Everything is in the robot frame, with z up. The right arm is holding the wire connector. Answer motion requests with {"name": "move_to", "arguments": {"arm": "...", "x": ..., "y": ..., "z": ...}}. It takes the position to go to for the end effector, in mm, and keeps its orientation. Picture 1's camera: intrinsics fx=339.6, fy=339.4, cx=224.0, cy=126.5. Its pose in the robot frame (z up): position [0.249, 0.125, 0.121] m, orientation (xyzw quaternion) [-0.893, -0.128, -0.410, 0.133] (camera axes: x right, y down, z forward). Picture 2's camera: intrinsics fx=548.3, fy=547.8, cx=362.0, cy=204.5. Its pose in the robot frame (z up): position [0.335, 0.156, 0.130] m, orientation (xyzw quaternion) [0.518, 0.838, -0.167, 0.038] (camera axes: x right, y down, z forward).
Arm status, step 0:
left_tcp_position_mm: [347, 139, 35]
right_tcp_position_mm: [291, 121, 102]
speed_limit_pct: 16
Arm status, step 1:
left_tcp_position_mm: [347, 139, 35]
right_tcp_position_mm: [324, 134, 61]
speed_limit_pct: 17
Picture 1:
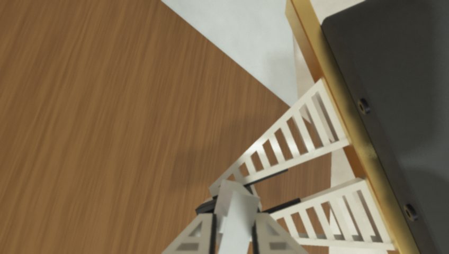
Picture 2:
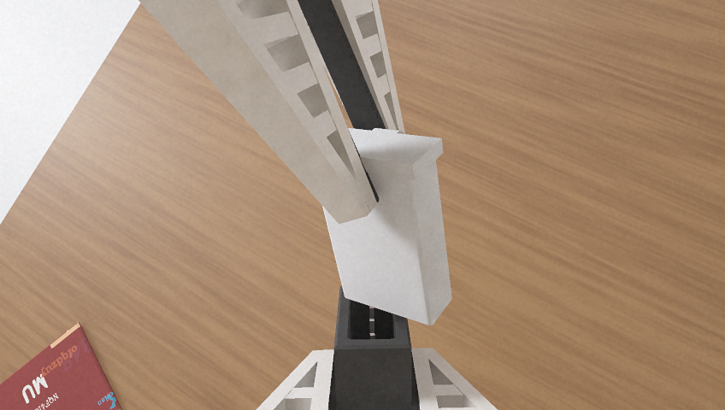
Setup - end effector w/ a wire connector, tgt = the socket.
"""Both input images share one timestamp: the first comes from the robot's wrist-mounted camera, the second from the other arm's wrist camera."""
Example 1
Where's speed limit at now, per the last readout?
17%

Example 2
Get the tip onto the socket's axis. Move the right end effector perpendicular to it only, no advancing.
{"name": "move_to", "arguments": {"arm": "right", "x": 325, "y": 130, "z": 60}}

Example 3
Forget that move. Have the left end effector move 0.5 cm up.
{"name": "move_to", "arguments": {"arm": "left", "x": 347, "y": 139, "z": 40}}
